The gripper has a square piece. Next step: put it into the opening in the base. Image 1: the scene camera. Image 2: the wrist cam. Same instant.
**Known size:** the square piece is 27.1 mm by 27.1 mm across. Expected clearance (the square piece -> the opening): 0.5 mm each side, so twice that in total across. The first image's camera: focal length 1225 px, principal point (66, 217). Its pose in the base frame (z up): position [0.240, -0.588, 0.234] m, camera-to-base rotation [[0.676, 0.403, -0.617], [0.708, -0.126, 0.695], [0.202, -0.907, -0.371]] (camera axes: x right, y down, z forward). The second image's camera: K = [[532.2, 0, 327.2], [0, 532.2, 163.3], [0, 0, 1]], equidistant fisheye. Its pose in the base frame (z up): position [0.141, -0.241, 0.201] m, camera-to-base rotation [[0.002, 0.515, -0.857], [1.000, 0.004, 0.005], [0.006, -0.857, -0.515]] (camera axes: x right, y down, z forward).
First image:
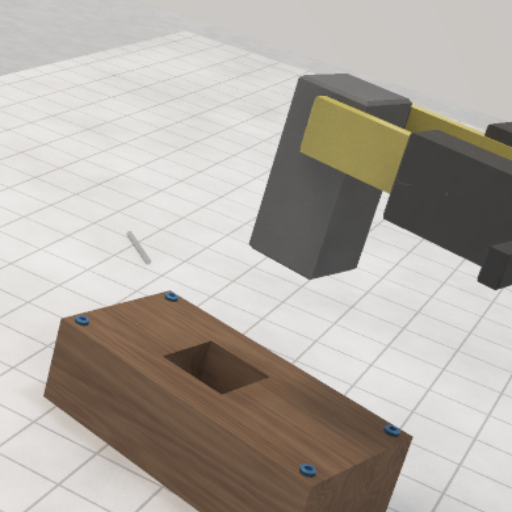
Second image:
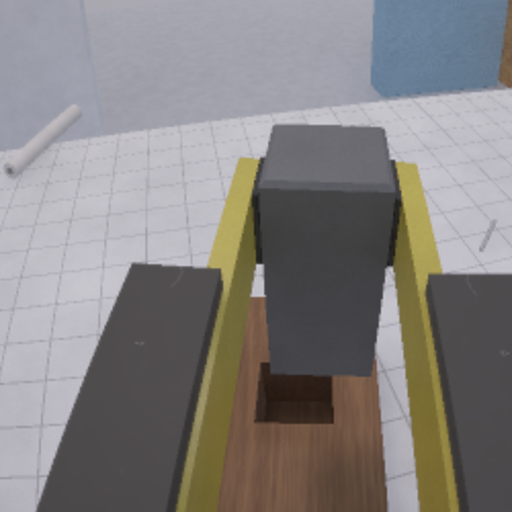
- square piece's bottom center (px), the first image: (301, 259)
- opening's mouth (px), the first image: (216, 366)
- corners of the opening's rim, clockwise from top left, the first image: (162, 356), (211, 340), (270, 377), (221, 394)
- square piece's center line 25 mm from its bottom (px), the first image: (323, 192)
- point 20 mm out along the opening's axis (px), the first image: (230, 317)
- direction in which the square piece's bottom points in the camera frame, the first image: [-0.22, 0.91, 0.36]
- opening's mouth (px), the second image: (295, 392)
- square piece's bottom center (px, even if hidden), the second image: (322, 340)
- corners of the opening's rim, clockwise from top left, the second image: (260, 362), (332, 363), (333, 424), (254, 422)
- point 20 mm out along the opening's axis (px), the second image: (292, 360)
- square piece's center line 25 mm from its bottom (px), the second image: (324, 278)
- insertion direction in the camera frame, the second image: [-0.01, 0.86, 0.51]
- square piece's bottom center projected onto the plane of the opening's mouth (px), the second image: (322, 425)
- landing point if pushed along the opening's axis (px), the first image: (264, 380)
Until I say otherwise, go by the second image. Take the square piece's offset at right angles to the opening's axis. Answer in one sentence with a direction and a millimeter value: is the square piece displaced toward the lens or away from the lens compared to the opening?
It is displaced 15.2 mm toward the lens.
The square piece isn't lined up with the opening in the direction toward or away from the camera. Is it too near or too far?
Too near
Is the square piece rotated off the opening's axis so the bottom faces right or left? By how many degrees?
1.3 degrees left
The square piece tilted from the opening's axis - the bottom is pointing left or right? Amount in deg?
1.3 degrees left
